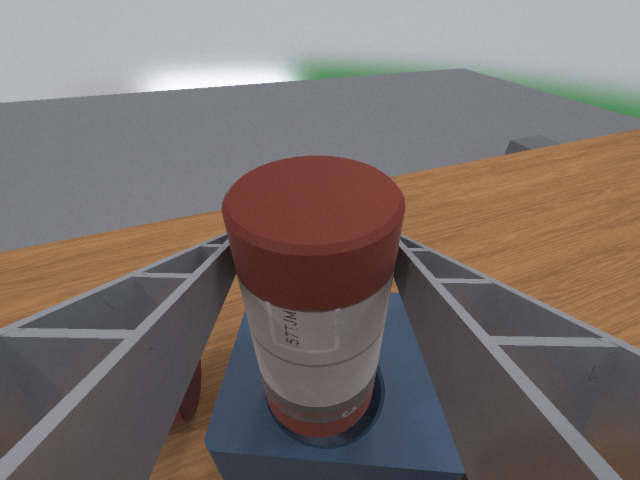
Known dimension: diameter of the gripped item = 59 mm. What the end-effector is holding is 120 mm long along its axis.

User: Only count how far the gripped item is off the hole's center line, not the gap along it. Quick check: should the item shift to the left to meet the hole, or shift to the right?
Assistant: It should shift to the right.

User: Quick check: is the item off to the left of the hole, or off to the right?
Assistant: It's off to the left.

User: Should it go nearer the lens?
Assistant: No

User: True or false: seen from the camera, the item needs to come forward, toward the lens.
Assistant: False

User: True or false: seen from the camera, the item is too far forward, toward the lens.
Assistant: True

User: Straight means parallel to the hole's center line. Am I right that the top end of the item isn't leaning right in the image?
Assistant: Yes
